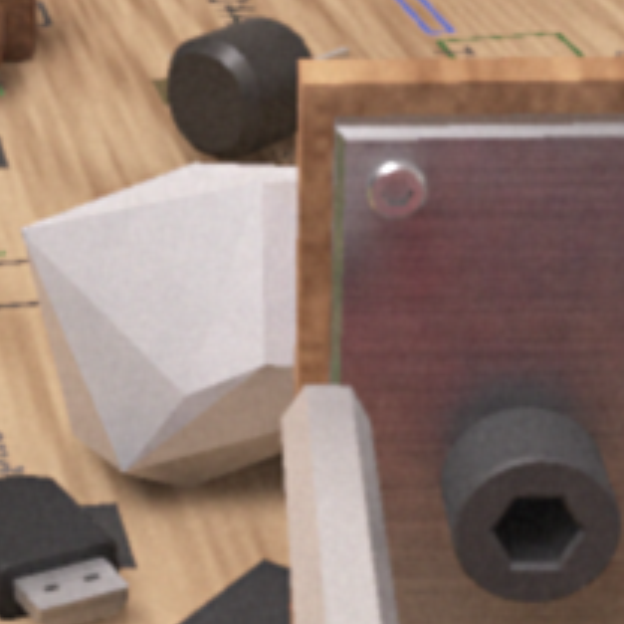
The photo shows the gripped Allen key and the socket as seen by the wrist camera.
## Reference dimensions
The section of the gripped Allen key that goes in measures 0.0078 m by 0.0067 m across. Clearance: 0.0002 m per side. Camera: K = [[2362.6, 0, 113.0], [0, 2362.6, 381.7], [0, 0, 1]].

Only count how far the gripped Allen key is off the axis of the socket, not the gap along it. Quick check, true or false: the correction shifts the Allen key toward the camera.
False
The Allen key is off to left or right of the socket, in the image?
Left
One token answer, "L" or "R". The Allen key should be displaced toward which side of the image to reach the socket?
R
